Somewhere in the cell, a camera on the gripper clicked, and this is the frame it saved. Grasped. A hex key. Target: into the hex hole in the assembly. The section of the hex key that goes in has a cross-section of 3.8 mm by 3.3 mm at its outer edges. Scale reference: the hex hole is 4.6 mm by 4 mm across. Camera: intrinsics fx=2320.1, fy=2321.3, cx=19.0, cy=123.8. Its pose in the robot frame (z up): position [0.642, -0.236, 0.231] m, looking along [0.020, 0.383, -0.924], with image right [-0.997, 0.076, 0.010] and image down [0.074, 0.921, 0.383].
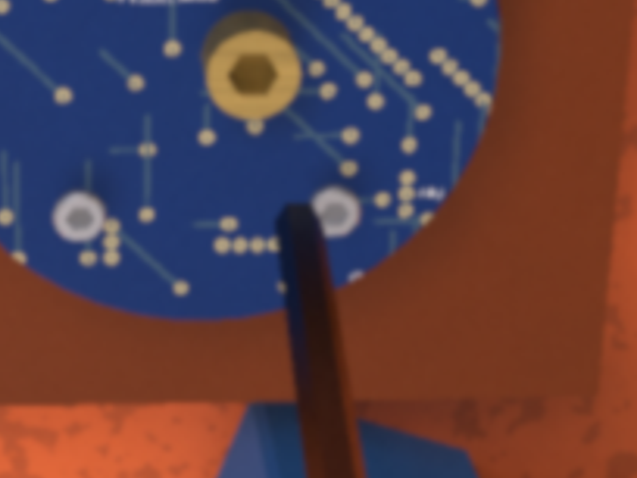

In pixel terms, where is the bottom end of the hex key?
[298, 220]
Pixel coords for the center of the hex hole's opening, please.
[253, 75]
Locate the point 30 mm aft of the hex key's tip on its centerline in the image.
[326, 411]
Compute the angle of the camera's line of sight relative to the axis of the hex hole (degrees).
22°
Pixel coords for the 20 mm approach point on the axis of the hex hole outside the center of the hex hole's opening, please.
[279, 164]
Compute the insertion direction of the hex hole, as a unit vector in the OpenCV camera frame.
[-0.01, -0.38, 0.92]
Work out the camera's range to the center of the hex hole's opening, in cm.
21.1 cm
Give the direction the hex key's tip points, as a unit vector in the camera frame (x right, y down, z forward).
[0.05, -0.38, 0.92]
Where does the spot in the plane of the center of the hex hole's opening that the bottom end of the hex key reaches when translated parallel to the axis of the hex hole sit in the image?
[258, 81]
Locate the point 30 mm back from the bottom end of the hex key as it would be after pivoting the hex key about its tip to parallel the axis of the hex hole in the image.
[352, 410]
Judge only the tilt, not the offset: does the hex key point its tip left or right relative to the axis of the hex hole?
Right
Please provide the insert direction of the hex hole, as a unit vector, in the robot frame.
[0.00, 0.00, -1.00]
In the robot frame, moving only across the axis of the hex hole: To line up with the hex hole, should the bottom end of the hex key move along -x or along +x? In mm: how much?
+x, 0.4 mm
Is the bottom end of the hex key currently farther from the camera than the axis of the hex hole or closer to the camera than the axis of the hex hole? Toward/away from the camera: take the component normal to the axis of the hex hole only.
Farther
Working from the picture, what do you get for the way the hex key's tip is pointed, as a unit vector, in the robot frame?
[-0.06, 0.00, -1.00]
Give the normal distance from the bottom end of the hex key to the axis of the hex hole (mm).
0.7 mm
